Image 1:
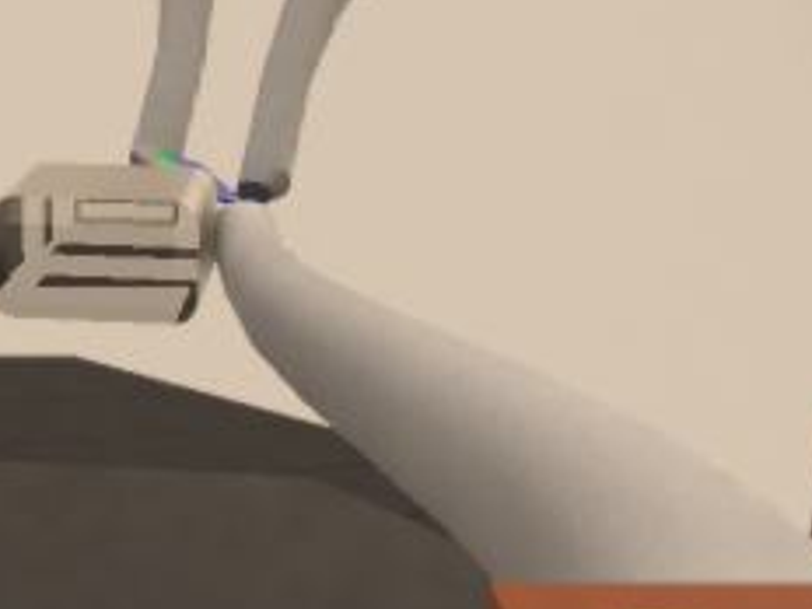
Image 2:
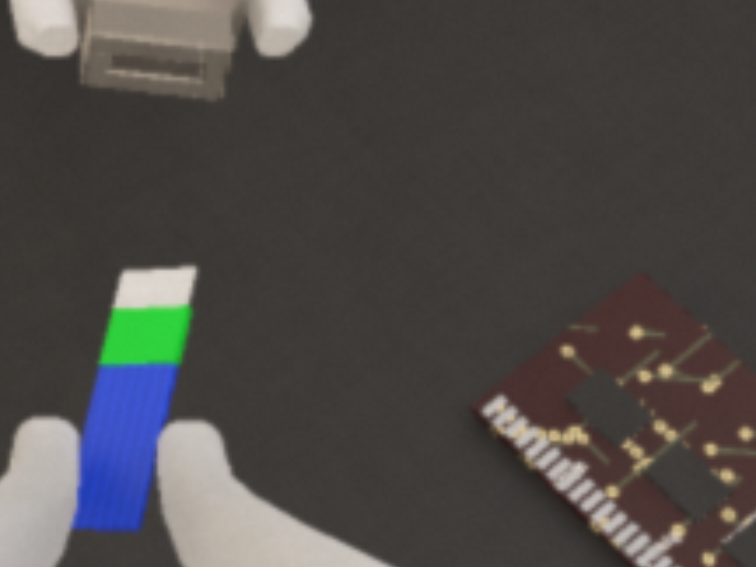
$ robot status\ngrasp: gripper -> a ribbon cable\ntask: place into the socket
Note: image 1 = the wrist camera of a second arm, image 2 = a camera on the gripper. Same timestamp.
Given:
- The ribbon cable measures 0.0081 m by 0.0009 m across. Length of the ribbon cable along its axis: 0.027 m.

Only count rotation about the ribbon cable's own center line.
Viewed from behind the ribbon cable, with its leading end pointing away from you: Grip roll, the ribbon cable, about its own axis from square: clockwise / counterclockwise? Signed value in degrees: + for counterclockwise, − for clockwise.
30

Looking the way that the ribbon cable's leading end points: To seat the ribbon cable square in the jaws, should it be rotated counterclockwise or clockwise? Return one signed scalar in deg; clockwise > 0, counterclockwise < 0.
30

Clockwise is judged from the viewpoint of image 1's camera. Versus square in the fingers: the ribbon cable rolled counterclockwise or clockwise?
Clockwise
